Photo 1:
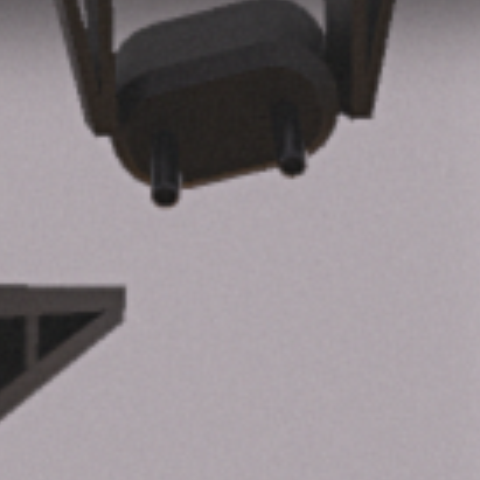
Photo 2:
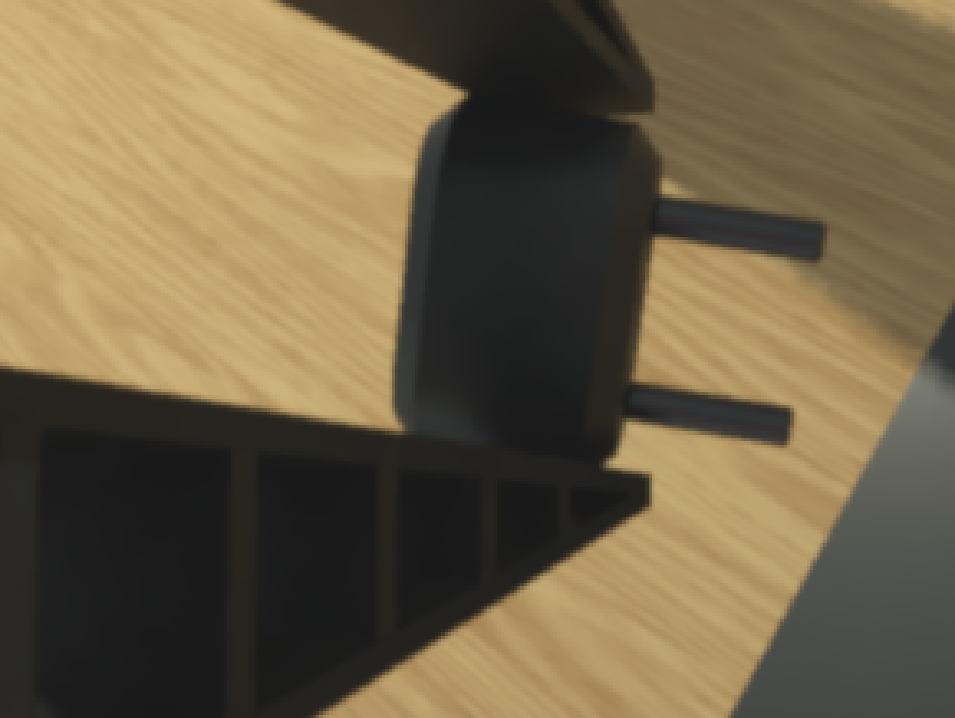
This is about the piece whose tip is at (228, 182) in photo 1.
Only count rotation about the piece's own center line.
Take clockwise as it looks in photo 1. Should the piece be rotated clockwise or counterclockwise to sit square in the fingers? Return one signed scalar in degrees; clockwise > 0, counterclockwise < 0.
16
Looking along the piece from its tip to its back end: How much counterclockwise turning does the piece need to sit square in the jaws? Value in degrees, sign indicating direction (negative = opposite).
-16
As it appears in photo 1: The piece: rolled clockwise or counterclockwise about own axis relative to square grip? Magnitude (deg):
counterclockwise, 16°
